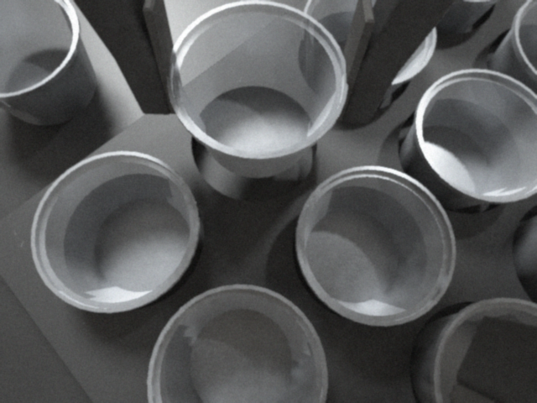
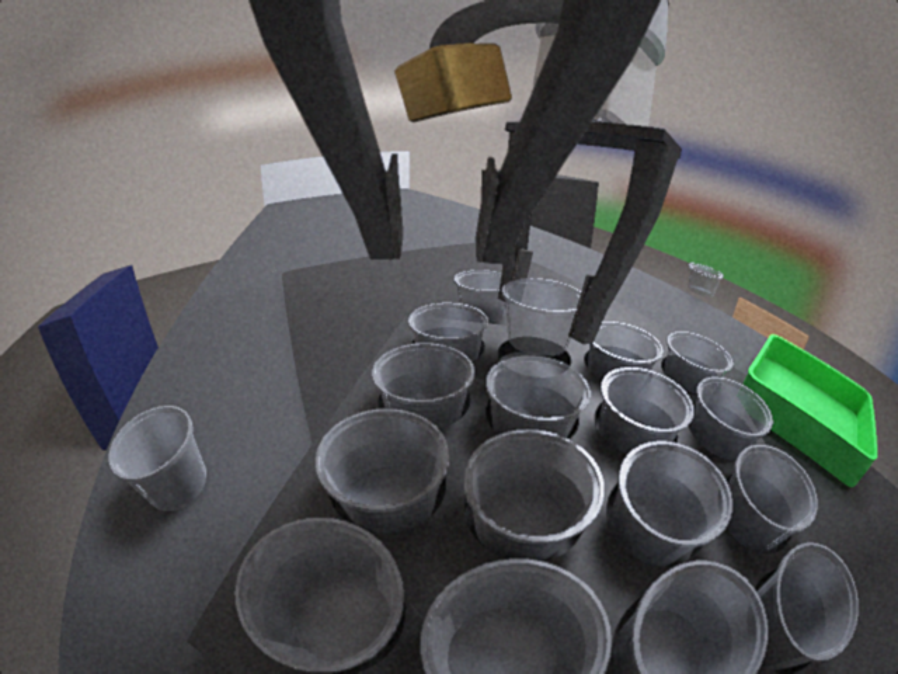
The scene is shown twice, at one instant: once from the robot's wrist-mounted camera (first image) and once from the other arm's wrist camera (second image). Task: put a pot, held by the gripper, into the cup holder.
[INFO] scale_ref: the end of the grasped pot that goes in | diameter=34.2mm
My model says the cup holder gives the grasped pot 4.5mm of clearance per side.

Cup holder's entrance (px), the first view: (254, 141)
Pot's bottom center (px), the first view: (256, 126)
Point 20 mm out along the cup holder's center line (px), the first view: (255, 111)
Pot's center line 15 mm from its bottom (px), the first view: (257, 101)
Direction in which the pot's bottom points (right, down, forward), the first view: [-0.04, 0.27, 0.96]
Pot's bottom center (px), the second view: (538, 339)
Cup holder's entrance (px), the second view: (534, 355)
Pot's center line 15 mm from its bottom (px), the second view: (541, 315)
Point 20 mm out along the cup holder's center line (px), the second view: (539, 323)
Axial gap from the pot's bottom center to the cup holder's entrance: 10.4 mm
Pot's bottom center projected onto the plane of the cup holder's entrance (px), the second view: (535, 355)
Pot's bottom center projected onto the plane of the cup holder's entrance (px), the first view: (256, 141)
